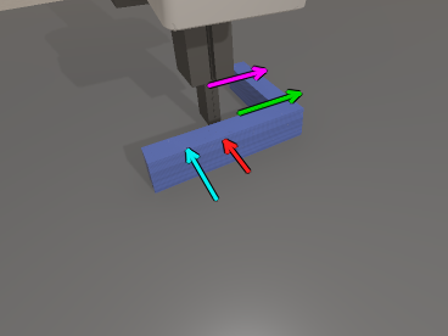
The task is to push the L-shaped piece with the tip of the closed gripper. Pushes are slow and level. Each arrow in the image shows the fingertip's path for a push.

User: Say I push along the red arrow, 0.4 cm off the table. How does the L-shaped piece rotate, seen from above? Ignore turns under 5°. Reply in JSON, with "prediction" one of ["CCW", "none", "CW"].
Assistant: {"prediction": "CW"}
